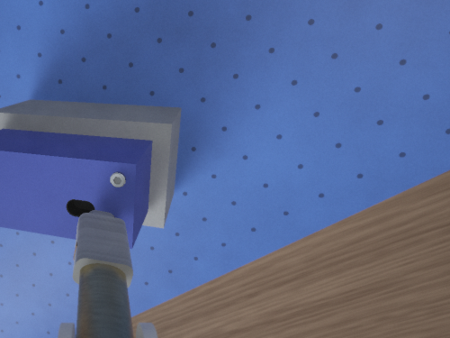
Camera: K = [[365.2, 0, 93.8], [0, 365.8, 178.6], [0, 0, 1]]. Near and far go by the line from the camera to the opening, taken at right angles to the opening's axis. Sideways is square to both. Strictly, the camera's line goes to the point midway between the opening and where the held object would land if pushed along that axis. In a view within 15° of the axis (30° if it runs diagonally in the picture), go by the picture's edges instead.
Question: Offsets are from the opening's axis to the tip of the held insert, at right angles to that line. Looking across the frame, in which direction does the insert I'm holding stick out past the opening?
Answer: To the right.
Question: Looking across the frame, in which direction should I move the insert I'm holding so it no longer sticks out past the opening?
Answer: To the left.
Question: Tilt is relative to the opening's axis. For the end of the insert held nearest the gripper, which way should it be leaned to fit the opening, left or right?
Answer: left
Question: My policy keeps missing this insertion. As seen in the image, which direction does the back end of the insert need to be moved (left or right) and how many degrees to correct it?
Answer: Left, 16 degrees
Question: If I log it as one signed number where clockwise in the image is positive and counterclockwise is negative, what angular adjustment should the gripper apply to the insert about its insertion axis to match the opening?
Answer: -12°
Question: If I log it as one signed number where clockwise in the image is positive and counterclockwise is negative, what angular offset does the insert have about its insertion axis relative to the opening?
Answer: 12°
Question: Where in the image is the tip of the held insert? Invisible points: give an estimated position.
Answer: [100, 217]
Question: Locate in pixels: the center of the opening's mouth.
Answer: [80, 208]
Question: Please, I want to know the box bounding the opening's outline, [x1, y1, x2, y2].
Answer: [67, 200, 94, 217]
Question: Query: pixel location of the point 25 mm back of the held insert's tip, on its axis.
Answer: [102, 261]
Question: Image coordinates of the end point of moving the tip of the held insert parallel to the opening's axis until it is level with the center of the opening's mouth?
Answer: [102, 215]
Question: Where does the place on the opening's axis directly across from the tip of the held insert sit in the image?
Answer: [78, 210]
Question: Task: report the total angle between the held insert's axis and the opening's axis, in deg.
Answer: 18
